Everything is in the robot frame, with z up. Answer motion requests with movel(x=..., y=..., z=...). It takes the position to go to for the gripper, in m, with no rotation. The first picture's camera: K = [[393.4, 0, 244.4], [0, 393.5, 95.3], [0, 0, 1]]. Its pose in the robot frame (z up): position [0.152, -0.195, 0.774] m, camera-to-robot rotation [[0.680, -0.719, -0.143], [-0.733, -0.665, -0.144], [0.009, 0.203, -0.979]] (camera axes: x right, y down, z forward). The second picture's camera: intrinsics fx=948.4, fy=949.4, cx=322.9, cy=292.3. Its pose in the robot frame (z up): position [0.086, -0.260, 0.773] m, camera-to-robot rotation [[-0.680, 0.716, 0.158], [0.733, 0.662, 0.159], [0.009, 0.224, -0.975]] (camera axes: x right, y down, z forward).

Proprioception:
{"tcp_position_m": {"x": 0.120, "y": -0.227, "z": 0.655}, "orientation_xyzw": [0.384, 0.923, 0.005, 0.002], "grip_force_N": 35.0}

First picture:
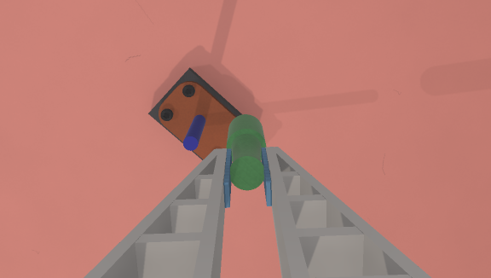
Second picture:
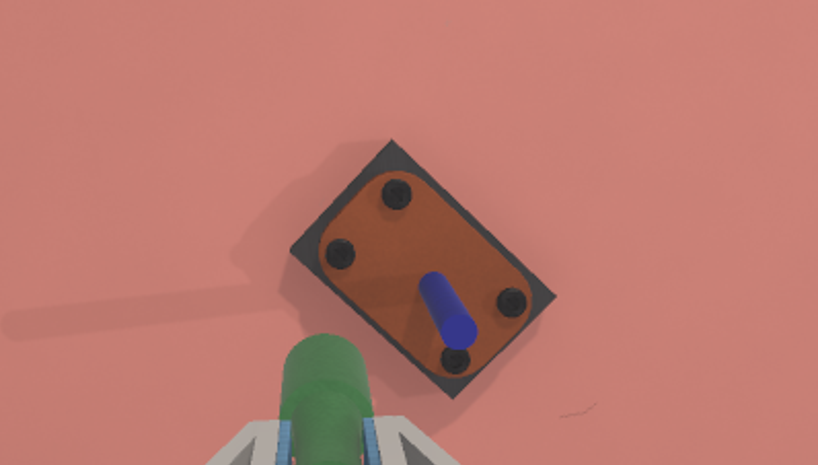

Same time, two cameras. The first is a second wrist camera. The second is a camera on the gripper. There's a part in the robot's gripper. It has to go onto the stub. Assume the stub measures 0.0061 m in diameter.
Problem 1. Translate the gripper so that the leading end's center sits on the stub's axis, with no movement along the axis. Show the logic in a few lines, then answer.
Now at {"x": 0.120, "y": -0.227, "z": 0.655}
Move by {"x": -0.020, "y": 0.012, "z": 0.000}
x: 0.120 - 0.020 = 0.100
y: -0.227 + 0.012 = -0.215
z: 0.655 + 0.000 = 0.655
Answer: movel(x=0.100, y=-0.215, z=0.655)

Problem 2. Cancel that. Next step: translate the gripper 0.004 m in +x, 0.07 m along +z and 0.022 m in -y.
movel(x=0.124, y=-0.249, z=0.725)
